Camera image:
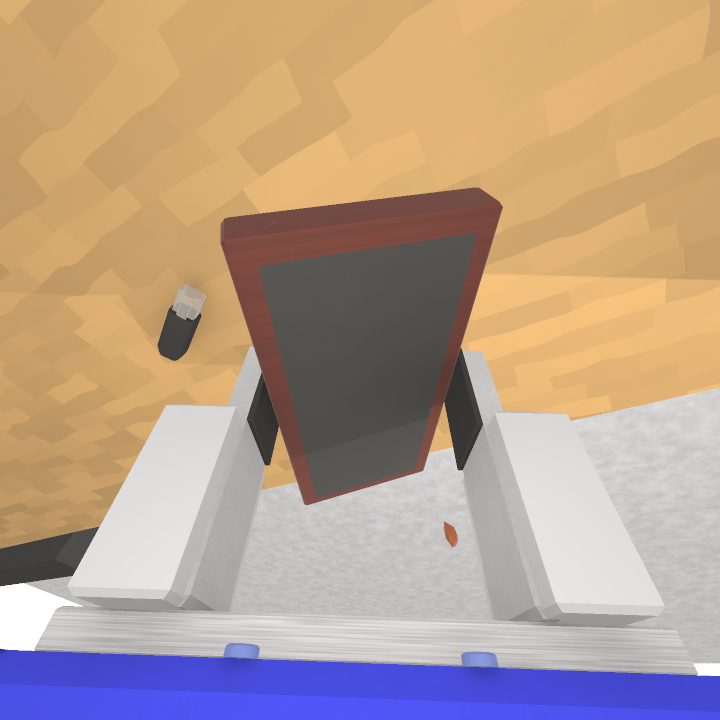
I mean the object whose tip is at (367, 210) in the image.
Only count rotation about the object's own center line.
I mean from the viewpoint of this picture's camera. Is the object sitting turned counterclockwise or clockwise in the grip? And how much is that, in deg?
17.8° counterclockwise

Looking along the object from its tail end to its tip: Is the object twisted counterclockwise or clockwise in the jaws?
clockwise

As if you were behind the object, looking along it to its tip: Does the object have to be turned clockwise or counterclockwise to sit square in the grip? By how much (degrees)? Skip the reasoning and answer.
17.8° counterclockwise
